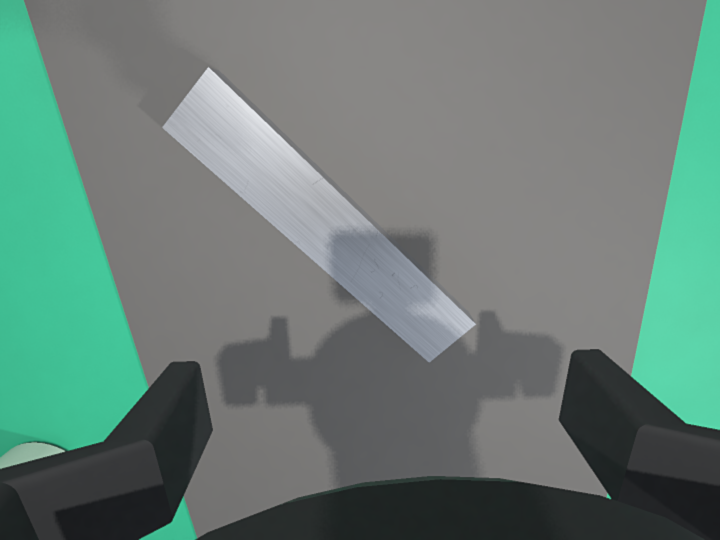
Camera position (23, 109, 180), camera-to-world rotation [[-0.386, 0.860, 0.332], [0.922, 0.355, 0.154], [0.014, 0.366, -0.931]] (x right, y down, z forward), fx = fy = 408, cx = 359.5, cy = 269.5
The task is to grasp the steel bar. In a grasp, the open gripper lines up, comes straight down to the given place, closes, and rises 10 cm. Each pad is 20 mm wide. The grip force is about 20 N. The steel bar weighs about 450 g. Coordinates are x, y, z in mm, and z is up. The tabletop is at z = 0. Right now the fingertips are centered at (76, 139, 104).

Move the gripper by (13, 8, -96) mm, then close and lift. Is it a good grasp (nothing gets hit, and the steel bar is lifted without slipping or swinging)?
No.

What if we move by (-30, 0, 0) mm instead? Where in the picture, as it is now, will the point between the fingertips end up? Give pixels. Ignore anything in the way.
(446, 280)

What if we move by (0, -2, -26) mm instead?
(372, 332)
